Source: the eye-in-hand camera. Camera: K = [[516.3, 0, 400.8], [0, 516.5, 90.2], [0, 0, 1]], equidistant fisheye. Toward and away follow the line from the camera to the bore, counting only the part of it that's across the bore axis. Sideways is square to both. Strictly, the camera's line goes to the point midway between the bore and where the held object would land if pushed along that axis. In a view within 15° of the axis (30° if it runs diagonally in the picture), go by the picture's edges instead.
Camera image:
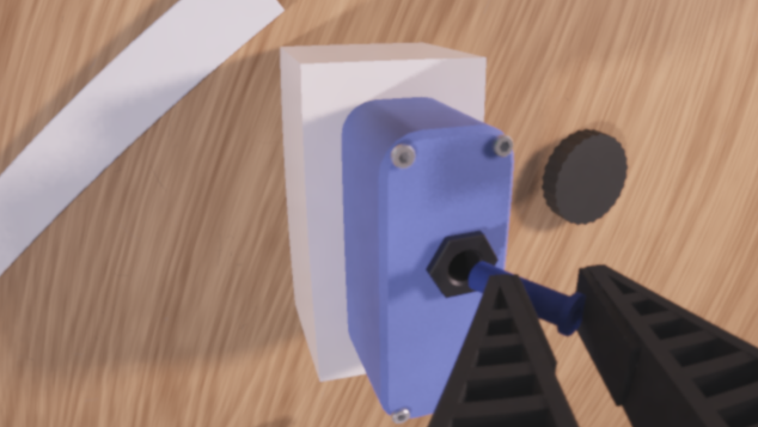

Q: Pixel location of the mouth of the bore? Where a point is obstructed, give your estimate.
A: [465, 267]

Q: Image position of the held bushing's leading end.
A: [478, 275]

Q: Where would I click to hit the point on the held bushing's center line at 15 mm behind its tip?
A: [525, 295]

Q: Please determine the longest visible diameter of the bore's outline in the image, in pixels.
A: 36

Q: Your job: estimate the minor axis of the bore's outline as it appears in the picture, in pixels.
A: 27

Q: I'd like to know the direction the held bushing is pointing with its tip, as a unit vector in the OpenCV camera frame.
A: [-0.68, -0.12, 0.72]

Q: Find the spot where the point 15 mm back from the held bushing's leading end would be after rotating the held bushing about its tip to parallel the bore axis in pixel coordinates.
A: [507, 304]

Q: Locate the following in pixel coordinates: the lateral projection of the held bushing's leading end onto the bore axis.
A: [477, 280]

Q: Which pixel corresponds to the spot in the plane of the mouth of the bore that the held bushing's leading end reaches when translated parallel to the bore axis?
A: [465, 263]

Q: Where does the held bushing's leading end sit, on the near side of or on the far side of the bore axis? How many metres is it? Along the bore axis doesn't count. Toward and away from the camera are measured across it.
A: 0.0012 m to the near side

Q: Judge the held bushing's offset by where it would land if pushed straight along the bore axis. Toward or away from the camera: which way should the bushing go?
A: Away from the camera

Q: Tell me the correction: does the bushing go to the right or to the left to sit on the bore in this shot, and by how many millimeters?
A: To the left, 0.9 millimeters

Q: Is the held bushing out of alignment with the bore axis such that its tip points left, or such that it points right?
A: left

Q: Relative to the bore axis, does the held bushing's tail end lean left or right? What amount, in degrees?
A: 18° right
